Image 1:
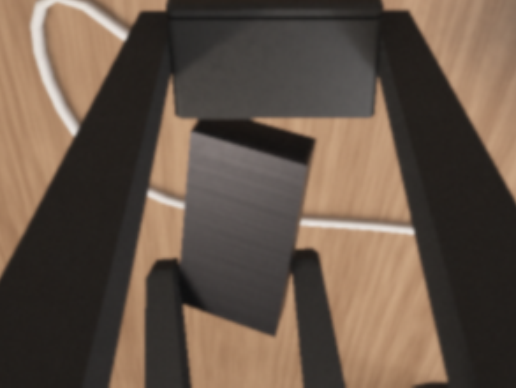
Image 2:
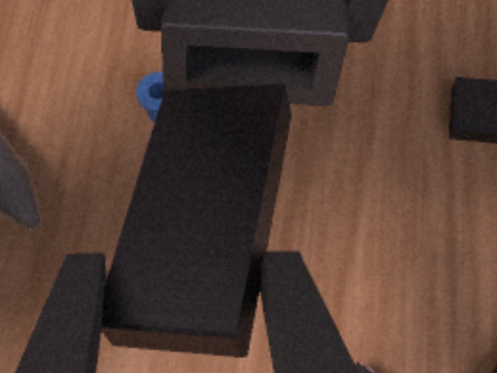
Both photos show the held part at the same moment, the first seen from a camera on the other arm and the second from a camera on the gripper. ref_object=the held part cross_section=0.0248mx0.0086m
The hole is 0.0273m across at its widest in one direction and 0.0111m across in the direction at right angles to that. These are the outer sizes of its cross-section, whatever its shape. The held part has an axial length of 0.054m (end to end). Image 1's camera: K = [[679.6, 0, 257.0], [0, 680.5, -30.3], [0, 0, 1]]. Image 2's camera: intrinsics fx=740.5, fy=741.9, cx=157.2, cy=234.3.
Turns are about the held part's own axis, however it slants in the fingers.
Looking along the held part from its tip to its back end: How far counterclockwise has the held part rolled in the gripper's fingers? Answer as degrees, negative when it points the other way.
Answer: -16

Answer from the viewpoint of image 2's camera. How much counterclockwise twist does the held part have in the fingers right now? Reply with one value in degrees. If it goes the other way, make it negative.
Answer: 16

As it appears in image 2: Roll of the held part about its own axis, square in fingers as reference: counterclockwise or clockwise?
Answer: Counterclockwise

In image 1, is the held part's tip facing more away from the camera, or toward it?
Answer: Toward

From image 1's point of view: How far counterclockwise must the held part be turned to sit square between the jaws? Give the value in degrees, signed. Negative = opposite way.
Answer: 16
